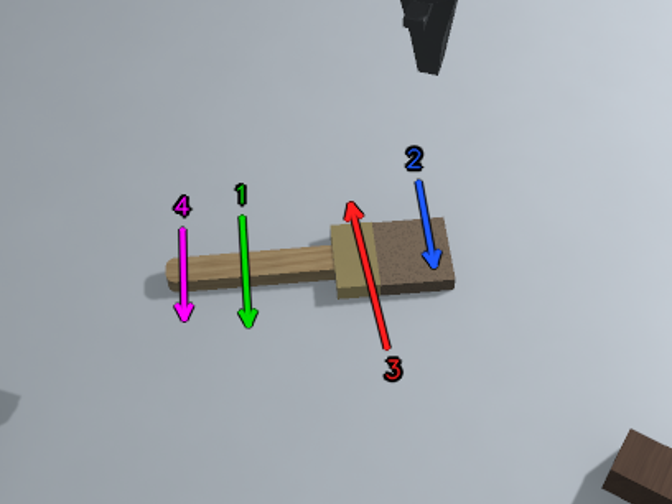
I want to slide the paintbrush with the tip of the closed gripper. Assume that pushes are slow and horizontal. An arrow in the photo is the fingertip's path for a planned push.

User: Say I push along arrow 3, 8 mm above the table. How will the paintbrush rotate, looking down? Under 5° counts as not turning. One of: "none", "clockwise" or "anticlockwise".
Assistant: anticlockwise
